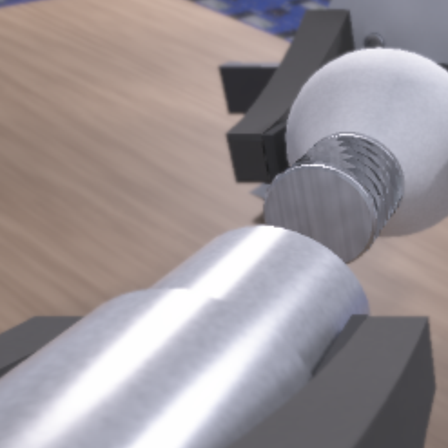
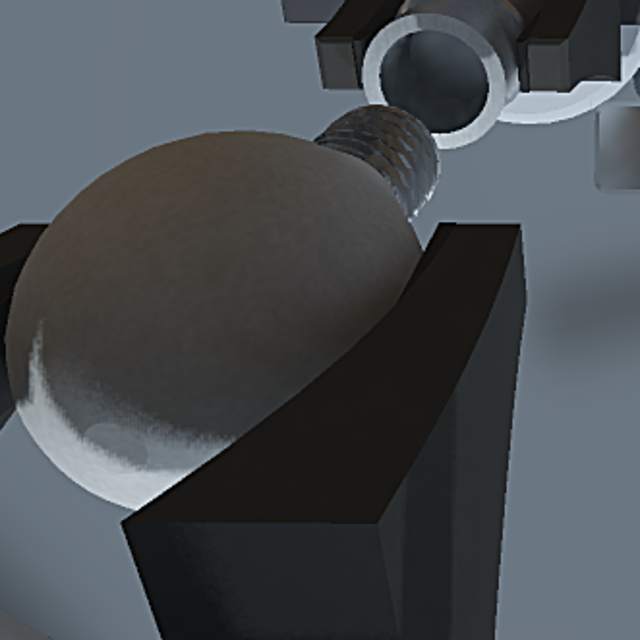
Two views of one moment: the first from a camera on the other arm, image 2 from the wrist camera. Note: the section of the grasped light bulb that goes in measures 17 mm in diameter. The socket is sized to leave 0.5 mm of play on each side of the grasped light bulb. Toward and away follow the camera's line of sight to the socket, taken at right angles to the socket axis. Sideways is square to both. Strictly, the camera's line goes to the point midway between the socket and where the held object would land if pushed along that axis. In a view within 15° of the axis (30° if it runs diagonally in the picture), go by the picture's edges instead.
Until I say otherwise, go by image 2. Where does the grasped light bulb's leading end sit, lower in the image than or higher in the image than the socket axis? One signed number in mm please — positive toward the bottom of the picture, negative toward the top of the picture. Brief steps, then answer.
Leading end at (386,156), socket at (434,83)
Gap along the axis ≈ 19.5 mm
Pushed straight in, it lands at (424,108)
Its miss has a component of 25.8 px toward the bottom of the picture
Scale that way ≈ 5.75 px/mm
Offset = 25.8 / 5.75 = 4.5 mm
So: +4.5
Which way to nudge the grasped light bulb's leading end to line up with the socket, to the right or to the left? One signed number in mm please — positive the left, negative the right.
-2.1
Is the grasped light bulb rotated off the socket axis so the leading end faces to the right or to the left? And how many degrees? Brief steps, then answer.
Leading end at (386,156)
50 mm back along its center line: (166,393)
If it were straight, that would be at (195,394)
The difference has a component of 30.0 px to the left
At about 11.63 px/mm, that's 30.0 / 11.63 = 2.6 mm
Its rear end leans asin(2.6 / 50) = 3° that way, so its leading end points to the right
So: 3° right
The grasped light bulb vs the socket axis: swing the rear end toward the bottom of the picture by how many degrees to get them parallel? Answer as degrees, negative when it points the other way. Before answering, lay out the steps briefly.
Leading end at (386,156)
50 mm back along its center line: (166,393)
If it were straight, that would be at (195,394)
The difference has a component of 0.1 px toward the top of the picture
At about 9.8 px/mm, that's 0.1 / 9.8 = 0.0 mm
Its rear end leans asin(0.0 / 50) = 0° that way
So: 0
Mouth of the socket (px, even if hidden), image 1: (278,312)
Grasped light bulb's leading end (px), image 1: (318,219)
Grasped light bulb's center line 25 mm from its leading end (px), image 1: (367,165)
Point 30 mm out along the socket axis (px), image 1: (361,220)
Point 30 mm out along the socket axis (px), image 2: (371,157)
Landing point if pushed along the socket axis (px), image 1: (255,279)
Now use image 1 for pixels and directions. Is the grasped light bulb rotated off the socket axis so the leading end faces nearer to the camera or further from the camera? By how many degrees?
2° nearer
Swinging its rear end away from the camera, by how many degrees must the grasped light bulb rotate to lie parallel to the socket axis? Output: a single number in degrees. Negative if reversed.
-2
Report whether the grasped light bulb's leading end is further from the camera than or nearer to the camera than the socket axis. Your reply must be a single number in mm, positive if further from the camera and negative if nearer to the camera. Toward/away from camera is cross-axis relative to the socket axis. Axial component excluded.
-1.6
